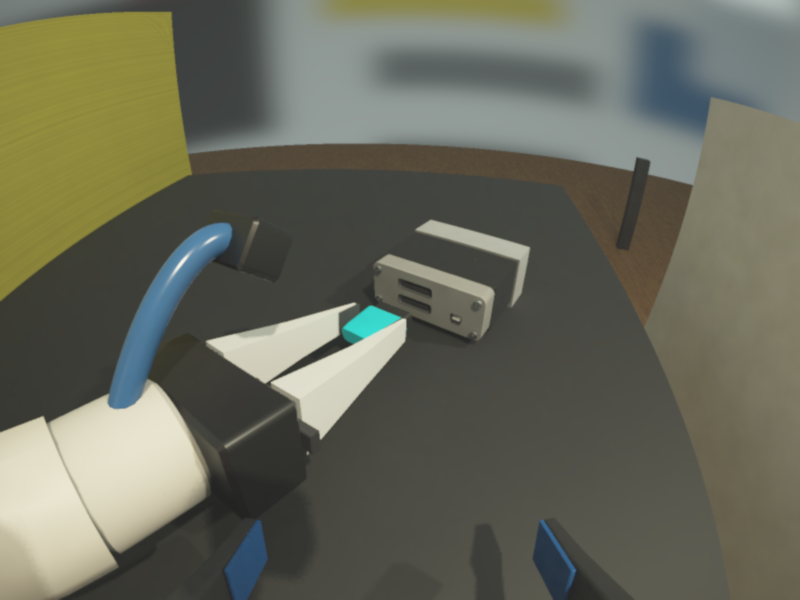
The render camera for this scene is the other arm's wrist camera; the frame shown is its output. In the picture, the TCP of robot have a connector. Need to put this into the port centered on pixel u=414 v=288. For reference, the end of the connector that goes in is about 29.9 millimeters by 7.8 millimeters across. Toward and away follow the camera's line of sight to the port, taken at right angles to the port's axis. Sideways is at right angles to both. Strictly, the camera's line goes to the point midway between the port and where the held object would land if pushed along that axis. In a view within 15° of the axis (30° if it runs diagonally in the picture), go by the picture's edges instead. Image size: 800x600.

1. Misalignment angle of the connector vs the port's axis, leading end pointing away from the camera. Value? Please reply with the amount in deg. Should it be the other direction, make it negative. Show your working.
Leading end at (395, 310)
30 mm back along its center line: (368, 333)
If it were straight, that would be at (371, 332)
The difference has a component of 2.5 px farther from the camera
At about 0.85 px/mm, that's 2.5 / 0.85 = 2.9 mm
Its tail end leans asin(2.9 / 30) = 6° that way, so its leading end points closer to the camera
=> -6
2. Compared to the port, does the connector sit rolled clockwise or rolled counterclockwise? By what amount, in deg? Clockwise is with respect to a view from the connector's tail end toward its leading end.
4° counterclockwise
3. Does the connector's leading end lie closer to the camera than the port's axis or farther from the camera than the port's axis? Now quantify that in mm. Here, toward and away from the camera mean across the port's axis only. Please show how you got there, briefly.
Leading end at (395, 310), port at (414, 288)
Gap along the axis ≈ 24.9 mm
Pushed straight in, it lands at (414, 295)
Its miss has a component of 4.8 px farther from the camera
Scale that way ≈ 0.91 px/mm
Offset = 4.8 / 0.91 = 5.3 mm
=> 5.3 mm farther
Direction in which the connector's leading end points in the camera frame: [0.62, -0.51, 0.60]
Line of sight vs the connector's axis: 55°
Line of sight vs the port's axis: 44°
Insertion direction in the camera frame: [0.56, -0.47, 0.68]
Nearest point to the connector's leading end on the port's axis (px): (396, 303)
